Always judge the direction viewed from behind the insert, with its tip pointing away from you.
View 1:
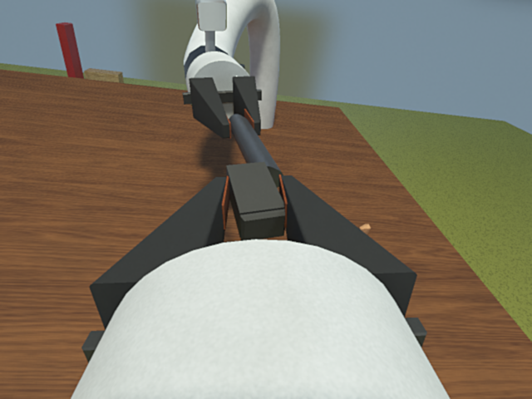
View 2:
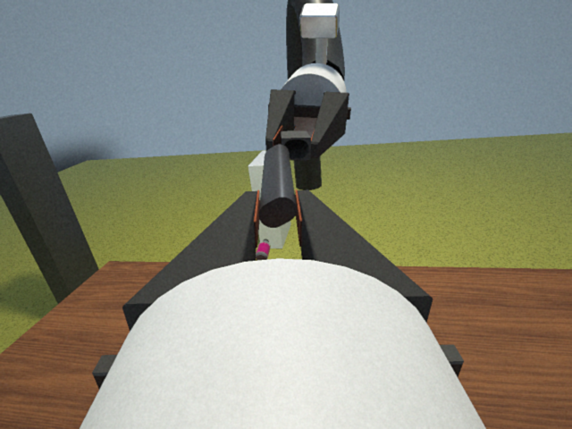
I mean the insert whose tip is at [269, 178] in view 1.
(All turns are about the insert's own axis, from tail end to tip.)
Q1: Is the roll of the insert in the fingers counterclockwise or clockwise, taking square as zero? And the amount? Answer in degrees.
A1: 31° counterclockwise
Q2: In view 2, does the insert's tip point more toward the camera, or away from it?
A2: Away
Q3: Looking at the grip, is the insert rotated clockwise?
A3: No
